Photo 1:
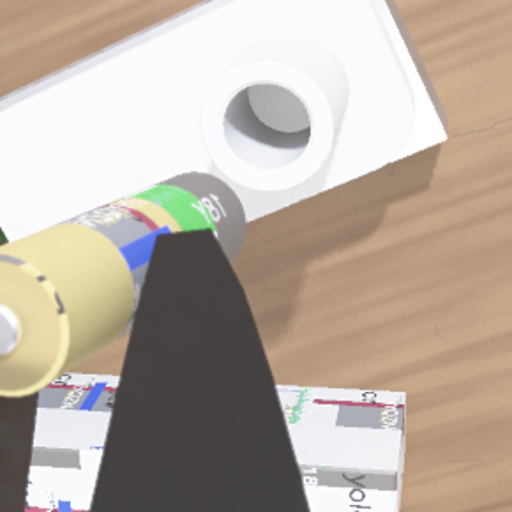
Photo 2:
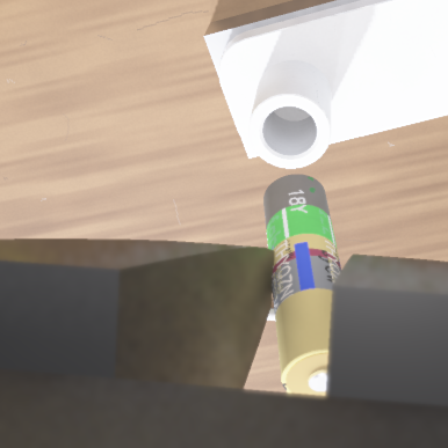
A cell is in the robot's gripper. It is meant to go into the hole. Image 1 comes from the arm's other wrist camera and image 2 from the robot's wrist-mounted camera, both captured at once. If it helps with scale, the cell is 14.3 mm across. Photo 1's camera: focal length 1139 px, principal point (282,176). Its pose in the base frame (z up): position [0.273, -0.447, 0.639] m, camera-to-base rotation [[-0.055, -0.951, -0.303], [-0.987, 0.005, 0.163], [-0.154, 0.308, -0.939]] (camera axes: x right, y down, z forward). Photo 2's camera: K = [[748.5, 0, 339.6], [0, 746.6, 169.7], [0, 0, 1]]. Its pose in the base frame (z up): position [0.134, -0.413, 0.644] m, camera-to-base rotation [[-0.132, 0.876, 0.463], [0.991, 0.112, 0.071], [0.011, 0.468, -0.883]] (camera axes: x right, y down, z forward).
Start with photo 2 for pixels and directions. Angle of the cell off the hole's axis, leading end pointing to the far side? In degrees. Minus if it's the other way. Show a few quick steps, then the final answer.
Leading end at (294,197)
50 mm back along its center line: (322,377)
If it were straight, that would be at (281,345)
The difference has a component of 32.9 px to the far side
At about 4.43 px/mm, that's 32.9 / 4.43 = 7.4 mm
Its rear end leans asin(7.4 / 50) = 9° that way, so its leading end points to the near side
Answer: -9
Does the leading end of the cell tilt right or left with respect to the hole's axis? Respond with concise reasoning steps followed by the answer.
Leading end at (294,197)
50 mm back along its center line: (322,377)
If it were straight, that would be at (281,345)
The difference has a component of 44.5 px right
At about 5.81 px/mm, that's 44.5 / 5.81 = 7.7 mm
Its rear end leans asin(7.7 / 50) = 9° that way, so its leading end points left
Answer: left
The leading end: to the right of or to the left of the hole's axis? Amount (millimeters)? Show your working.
Leading end at (294,197), hole at (289,132)
Gap along the axis ≈ 39.4 mm
Pushed straight in, it lands at (300,126)
Its miss has a component of 10.3 px right
Scale that way ≈ 3.65 px/mm
Offset = 10.3 / 3.65 = 2.8 mm
Answer: right, 2.8 mm
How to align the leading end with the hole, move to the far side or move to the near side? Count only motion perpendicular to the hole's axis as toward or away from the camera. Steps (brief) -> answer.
Photo 2: leading end at (294,197), hole at (289,132)
Photo 1: leading end at (198,222), hole at (265,128)
Let g be the gap along the axis, d the offset away from photo 2's camera, and s the offset to the right in photo 2
s ≈ 2.8 mm
In photo 2 it looks 14.7 mm out along the axis: 0.43 g + 0.9 d - 0.01 s = 14.7
In photo 1 it looks 15.8 mm out along the axis: 0.32 g - 0.78 d + 0.54 s = 15.8
Solving: g = 39.1 mm, d = -2.3 mm
Answer: far side
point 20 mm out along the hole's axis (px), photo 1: (243,163)
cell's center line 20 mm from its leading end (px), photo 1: (135,255)
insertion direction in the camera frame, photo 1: [0.15, -0.31, 0.94]
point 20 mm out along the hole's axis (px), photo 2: (285,166)
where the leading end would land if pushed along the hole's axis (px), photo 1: (250,142)
